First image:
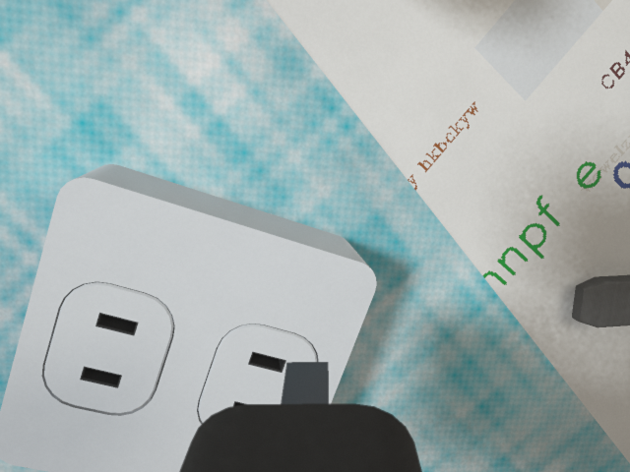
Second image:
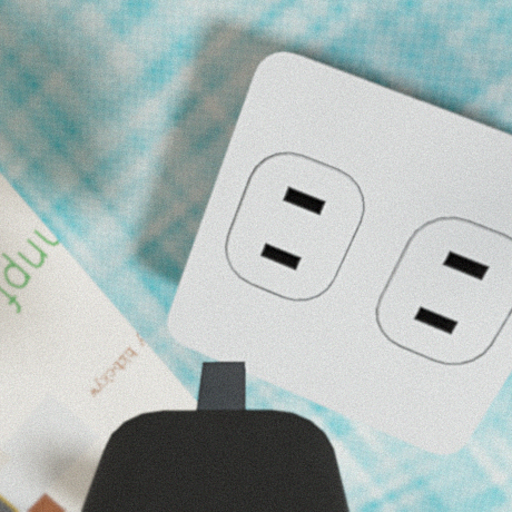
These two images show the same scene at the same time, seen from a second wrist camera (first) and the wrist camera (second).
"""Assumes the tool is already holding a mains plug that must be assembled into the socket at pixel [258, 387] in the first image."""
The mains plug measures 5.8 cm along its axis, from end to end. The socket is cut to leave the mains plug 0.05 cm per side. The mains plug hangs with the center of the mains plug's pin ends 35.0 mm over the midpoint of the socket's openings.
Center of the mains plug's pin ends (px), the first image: (308, 402)
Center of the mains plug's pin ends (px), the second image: (225, 402)
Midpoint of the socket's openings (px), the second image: (292, 229)
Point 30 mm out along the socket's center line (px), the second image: (274, 287)
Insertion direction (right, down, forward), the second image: [0.19, -0.26, 0.95]
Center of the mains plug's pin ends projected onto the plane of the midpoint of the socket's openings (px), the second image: (259, 304)
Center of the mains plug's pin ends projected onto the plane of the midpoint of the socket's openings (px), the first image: (285, 314)
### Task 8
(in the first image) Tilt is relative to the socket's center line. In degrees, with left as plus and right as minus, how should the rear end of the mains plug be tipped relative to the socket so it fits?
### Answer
-10°
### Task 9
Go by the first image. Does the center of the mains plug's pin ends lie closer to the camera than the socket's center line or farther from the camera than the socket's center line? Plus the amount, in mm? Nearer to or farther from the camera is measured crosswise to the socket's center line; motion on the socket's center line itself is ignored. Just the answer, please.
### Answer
16.1 mm closer
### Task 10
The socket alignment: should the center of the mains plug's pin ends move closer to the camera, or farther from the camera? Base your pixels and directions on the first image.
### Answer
Farther
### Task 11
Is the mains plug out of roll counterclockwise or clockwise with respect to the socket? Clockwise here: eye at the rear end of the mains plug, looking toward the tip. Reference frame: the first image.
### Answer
Counterclockwise
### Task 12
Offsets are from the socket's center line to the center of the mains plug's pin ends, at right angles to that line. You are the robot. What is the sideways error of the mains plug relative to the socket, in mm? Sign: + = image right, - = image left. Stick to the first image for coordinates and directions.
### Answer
+8.6 mm
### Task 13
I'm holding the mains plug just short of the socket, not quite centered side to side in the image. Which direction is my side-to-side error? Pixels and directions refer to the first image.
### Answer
Rightward.
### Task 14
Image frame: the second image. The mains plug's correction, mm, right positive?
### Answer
1.6 mm
